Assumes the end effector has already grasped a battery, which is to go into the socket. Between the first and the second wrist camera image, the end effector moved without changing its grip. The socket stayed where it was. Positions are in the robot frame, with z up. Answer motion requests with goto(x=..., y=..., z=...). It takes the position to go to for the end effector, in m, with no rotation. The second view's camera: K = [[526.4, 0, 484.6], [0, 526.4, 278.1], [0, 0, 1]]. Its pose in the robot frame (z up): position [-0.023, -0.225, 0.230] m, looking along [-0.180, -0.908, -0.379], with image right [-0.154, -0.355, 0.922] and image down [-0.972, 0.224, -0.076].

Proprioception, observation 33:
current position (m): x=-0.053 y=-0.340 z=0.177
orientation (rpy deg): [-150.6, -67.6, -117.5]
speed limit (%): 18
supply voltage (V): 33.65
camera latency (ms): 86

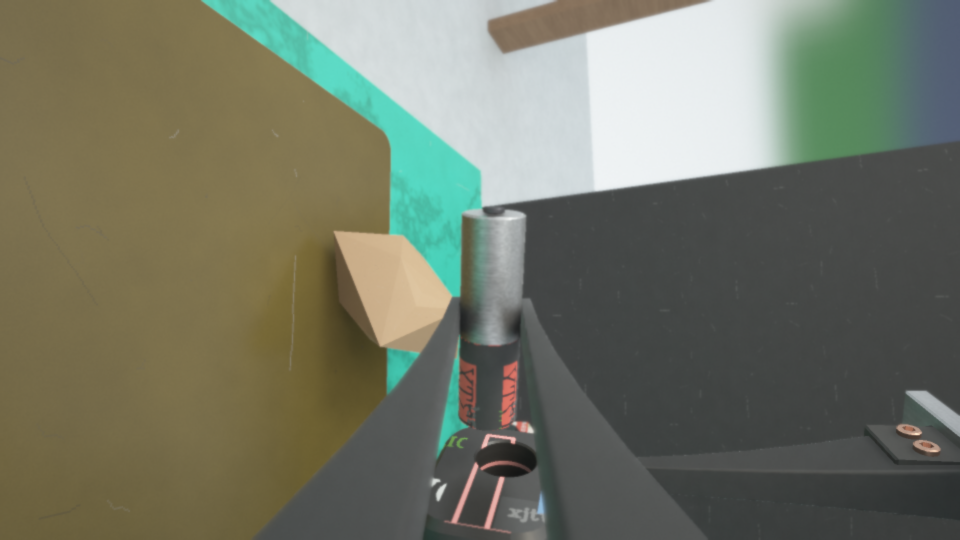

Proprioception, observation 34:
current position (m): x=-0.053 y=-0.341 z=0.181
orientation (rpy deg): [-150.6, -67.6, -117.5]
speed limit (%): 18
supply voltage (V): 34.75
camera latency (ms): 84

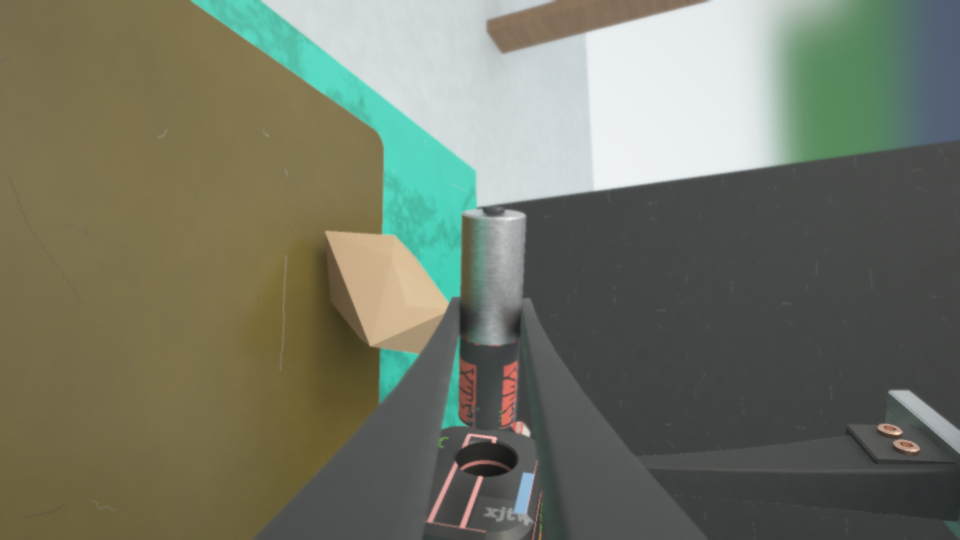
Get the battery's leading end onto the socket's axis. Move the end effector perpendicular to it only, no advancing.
goto(x=-0.053, y=-0.341, z=0.181)
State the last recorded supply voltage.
34.75 V
